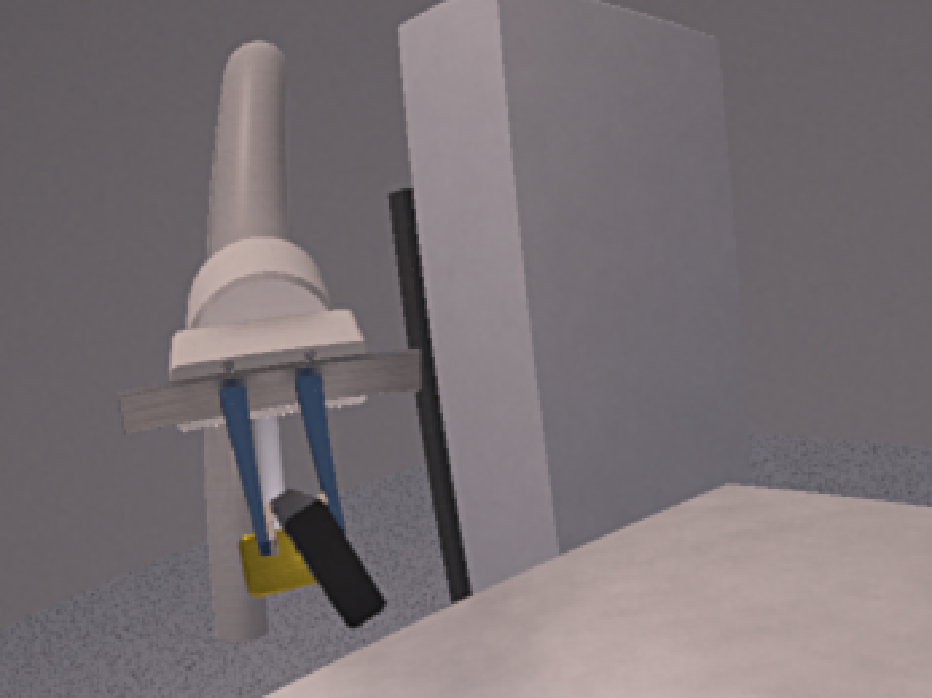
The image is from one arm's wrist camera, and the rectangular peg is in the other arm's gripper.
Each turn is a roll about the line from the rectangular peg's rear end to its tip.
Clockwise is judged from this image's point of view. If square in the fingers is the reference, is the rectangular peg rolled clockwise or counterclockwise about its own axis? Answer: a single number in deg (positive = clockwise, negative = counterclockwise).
-24
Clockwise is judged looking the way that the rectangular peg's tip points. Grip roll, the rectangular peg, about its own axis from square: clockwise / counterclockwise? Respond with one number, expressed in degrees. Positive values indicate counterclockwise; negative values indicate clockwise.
-24
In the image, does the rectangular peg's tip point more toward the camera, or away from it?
toward
